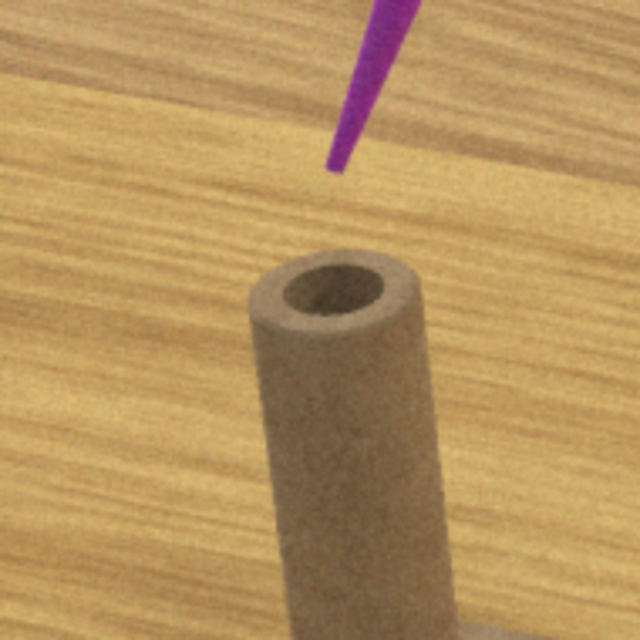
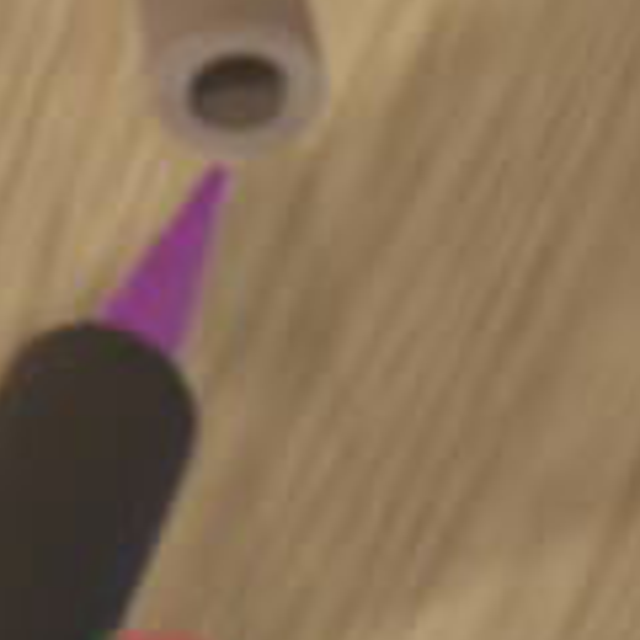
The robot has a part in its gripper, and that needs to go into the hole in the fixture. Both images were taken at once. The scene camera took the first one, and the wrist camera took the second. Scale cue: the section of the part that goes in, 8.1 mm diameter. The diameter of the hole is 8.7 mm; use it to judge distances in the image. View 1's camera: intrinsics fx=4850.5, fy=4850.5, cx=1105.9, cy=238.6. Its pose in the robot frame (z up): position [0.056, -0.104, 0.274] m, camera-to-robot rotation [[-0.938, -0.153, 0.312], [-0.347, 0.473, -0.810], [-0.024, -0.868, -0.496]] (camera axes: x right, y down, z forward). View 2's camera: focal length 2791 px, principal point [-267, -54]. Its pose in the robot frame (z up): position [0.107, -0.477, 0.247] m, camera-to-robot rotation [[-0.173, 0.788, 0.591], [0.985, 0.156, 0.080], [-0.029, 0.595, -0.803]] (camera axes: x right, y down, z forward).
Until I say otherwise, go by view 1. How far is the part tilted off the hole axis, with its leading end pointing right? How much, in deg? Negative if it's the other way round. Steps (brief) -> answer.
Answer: Leading end at [333, 170]
10 mm back along its center line: [373, 64]
If it were straight, that would be at [321, 65]
The difference has a component of 52.3 px right
At about 12.03 px/mm, that's 52.3 / 12.03 = 4.3 mm
Its back end leans asin(4.3 / 10) = 25° that way, so its leading end points left
Answer: -25

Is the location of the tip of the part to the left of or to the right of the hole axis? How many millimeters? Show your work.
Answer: Leading end at [333, 170], hole at [333, 289]
Gap along the axis ≈ 10.2 mm
Pushed straight in, it lands at [346, 273]
Its miss has a component of 13.9 px right
Scale that way ≈ 11.82 px/mm
Offset = 13.9 / 11.82 = 1.2 mm
Answer: 1.2 mm right

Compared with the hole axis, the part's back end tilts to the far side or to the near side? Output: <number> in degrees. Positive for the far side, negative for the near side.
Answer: 9
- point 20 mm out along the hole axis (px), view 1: [309, 82]
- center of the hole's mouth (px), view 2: [238, 93]
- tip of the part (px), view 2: [218, 171]
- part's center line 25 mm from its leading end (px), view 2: [164, 281]
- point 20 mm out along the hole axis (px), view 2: [268, 257]
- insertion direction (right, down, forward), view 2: [0.03, -0.60, 0.80]
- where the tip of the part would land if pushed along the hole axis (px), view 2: [205, 91]
